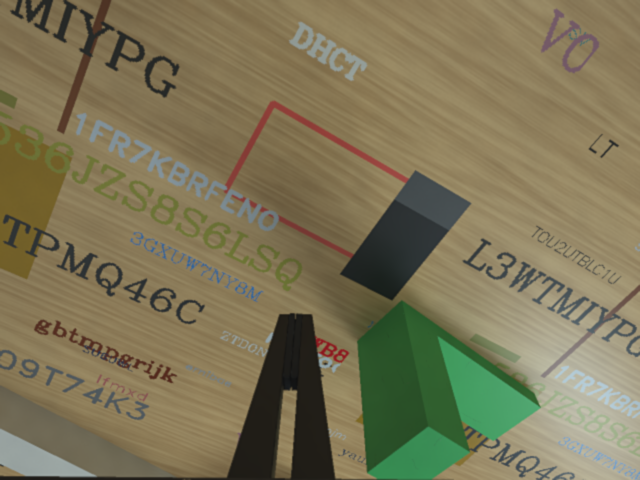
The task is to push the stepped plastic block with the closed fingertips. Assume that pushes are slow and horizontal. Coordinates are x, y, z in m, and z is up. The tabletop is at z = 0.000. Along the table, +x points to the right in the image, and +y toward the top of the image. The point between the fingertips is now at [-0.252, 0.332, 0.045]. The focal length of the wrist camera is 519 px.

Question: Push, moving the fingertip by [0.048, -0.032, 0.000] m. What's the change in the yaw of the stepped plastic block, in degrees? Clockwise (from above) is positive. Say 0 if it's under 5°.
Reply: 18
